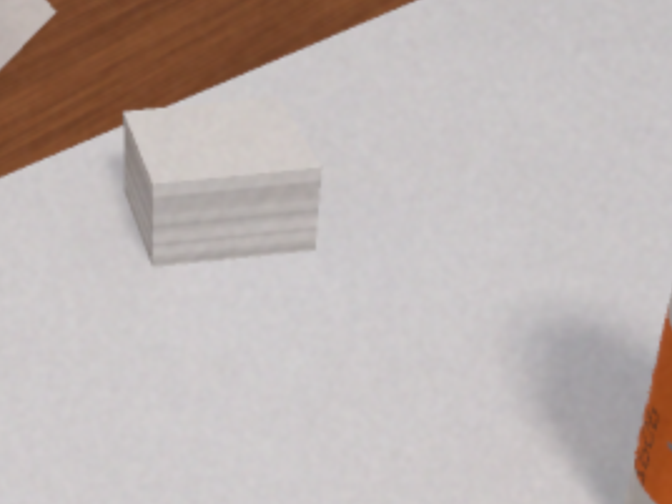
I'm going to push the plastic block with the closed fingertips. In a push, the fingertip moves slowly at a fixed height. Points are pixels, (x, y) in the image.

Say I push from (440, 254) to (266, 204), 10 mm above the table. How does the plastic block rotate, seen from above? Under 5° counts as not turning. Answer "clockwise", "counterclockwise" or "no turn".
no turn
